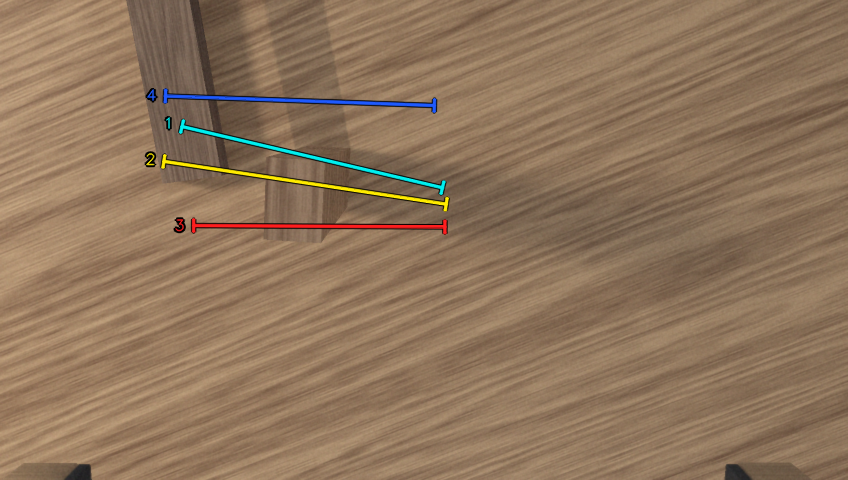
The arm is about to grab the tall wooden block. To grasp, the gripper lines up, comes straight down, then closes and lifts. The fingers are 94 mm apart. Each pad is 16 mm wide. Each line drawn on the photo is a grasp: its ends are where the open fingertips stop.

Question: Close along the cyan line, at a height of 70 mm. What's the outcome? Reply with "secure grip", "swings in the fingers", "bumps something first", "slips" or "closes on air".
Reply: secure grip
